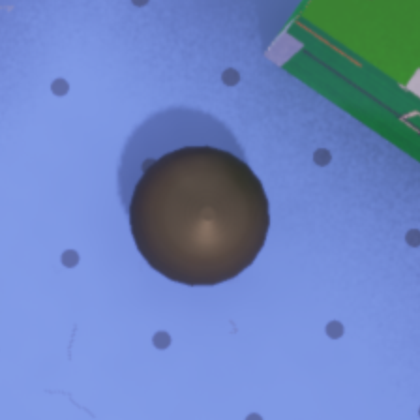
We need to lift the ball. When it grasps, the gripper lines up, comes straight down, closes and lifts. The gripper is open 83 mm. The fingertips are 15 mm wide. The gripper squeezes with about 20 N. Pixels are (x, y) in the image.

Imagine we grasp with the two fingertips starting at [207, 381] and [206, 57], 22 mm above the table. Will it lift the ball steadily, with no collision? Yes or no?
Yes
